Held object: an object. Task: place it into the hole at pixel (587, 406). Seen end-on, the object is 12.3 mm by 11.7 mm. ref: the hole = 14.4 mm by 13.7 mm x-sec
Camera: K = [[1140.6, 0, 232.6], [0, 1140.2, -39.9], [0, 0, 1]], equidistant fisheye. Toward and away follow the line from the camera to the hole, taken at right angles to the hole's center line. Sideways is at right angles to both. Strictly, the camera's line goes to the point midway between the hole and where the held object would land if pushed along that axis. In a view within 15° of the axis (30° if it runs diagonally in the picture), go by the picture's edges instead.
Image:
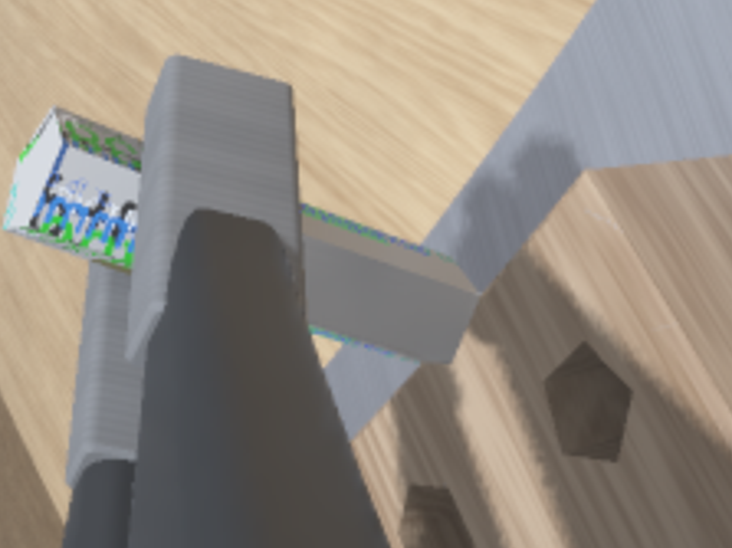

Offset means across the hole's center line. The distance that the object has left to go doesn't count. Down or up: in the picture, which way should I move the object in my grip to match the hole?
down

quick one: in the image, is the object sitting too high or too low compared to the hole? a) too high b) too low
a

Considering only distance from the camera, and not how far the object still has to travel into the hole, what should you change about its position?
Move it closer to the camera

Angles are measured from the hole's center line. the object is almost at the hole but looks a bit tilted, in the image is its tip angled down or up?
its tip is angled down.
